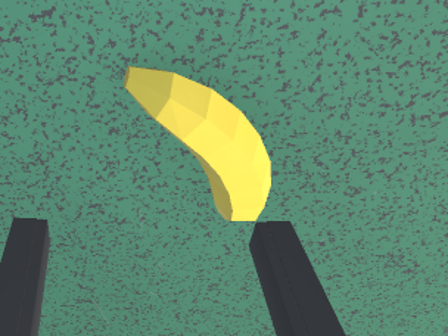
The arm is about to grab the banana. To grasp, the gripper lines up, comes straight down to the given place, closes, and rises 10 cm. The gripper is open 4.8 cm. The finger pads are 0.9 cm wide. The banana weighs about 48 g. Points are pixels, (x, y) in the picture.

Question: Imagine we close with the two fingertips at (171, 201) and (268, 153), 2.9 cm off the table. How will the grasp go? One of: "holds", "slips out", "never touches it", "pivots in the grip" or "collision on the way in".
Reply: never touches it
